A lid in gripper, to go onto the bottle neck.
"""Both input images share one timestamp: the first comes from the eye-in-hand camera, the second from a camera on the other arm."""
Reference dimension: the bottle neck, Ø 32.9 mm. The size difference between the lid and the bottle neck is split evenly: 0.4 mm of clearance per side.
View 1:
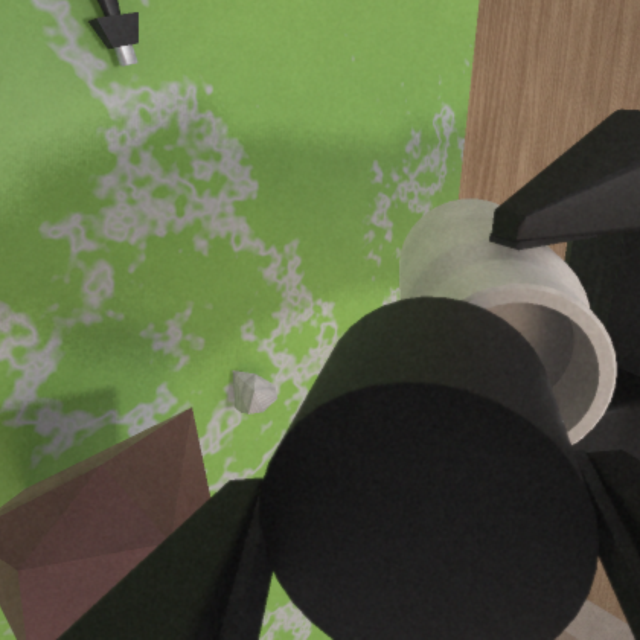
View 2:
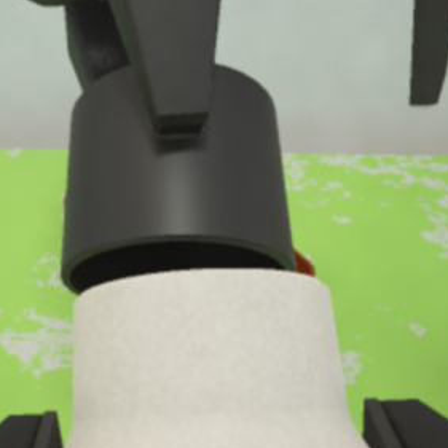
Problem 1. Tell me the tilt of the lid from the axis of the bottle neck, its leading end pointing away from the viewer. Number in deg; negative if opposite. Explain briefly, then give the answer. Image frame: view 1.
If it were straight, the lid would be seen about 31° from end-on
It's seen about 28° from end-on
Its tail end leans 31 - 28 = 3° toward the viewer, so its leading end points away from the viewer
So: 3
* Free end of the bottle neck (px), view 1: [515, 379]
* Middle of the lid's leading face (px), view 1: [433, 405]
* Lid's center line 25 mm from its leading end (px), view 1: [422, 511]
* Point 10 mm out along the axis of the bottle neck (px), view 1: [529, 411]
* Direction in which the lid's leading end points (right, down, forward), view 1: [0.17, -0.23, 0.96]
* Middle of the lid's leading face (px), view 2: [176, 281]
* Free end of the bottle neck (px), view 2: [198, 297]
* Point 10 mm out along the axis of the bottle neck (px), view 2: [193, 225]
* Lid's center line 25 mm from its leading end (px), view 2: [173, 146]
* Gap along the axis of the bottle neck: 5.2 mm
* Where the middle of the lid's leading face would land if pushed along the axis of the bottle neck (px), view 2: [178, 315]
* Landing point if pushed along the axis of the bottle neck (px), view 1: [431, 389]
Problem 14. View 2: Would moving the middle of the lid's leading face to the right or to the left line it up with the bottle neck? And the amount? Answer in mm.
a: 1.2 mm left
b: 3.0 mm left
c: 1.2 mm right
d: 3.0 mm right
d
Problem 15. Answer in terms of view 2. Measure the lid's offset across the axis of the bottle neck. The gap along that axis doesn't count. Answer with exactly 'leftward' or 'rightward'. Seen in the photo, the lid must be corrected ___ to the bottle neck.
rightward
